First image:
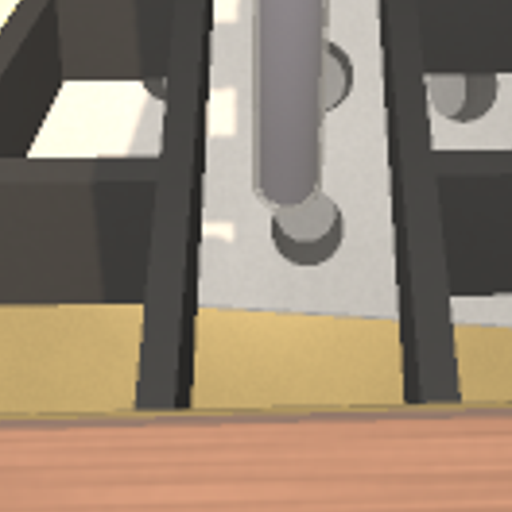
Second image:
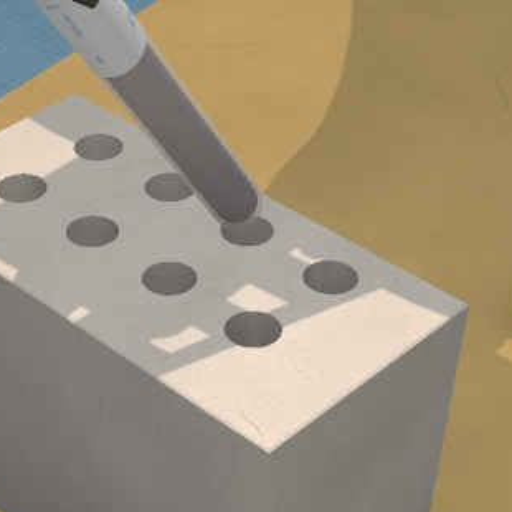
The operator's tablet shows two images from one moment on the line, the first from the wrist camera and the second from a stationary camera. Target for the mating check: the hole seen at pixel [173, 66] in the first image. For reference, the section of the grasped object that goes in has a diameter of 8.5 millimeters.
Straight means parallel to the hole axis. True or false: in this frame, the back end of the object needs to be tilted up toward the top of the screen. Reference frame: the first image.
False

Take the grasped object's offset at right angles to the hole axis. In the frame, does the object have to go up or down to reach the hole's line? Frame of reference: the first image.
It has to go up in the frame.

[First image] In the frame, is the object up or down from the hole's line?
It's down from the line in the frame.

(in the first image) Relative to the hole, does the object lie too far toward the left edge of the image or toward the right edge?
It lies too far toward the right edge.

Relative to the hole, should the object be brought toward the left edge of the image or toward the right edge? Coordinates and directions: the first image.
It should be brought toward the left edge.
